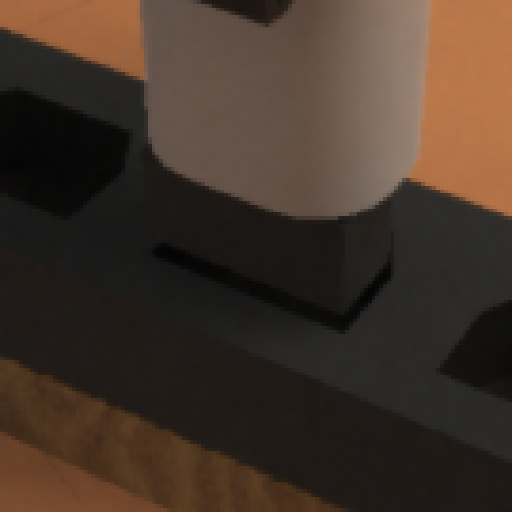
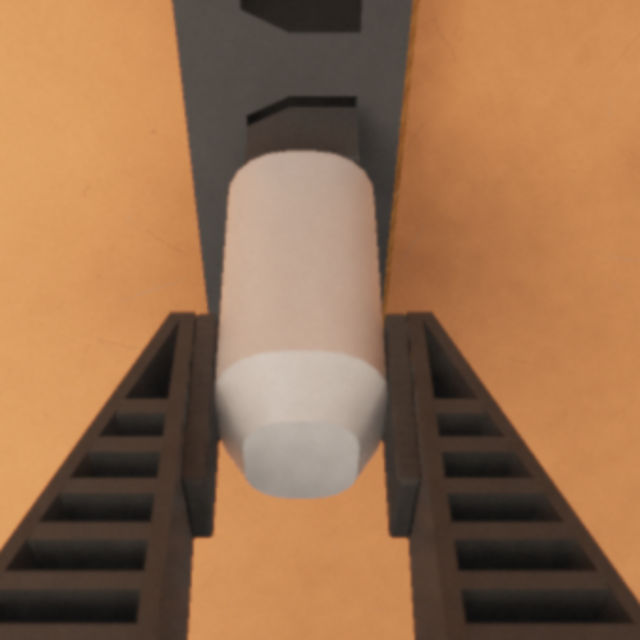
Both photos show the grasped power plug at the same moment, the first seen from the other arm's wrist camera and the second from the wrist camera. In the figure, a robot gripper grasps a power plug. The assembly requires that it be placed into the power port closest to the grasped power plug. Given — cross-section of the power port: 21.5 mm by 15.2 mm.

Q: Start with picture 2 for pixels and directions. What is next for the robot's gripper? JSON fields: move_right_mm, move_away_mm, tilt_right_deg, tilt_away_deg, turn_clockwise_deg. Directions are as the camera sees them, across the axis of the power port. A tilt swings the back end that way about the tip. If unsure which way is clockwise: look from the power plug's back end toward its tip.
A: {"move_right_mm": 0.0, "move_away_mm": -0.2, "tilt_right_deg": 0, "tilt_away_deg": 0, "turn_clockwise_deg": 0}
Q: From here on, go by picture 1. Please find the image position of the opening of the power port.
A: (286, 248)
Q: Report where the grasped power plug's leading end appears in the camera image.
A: (285, 233)
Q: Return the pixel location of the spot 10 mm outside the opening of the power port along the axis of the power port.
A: (286, 166)
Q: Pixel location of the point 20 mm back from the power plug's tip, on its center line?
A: (286, 59)
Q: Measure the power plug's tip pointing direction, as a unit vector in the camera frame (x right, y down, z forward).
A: [-0.09, 0.77, 0.63]
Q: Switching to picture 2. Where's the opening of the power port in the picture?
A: (301, 158)
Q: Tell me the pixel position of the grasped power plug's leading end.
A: (301, 167)
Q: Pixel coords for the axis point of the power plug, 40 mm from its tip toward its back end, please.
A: (301, 392)
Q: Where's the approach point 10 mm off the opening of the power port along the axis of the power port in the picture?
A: (301, 205)
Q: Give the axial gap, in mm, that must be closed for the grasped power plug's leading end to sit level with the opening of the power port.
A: 1.8 mm
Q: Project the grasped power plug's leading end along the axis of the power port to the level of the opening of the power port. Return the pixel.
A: (301, 159)
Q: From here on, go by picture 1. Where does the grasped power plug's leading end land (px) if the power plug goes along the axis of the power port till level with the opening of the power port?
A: (285, 247)
